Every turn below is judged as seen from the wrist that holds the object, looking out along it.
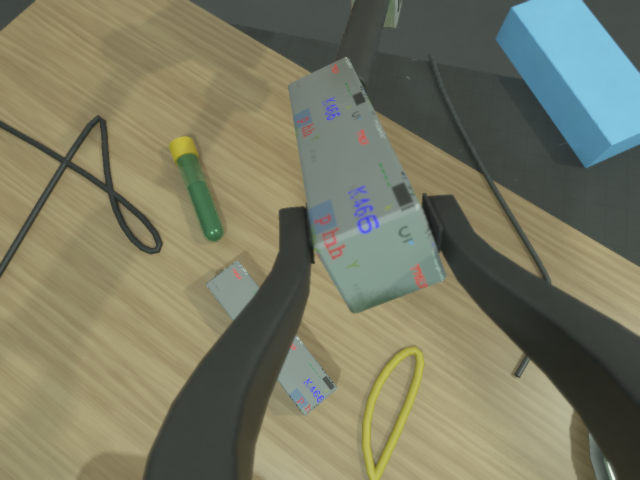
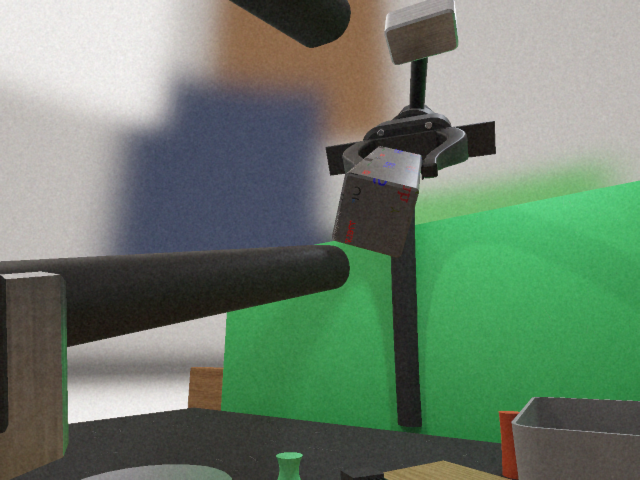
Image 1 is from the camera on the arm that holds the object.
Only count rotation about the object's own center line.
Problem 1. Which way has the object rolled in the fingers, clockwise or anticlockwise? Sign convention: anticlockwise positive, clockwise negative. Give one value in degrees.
21
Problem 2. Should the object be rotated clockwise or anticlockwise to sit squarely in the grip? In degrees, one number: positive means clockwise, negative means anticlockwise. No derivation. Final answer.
21
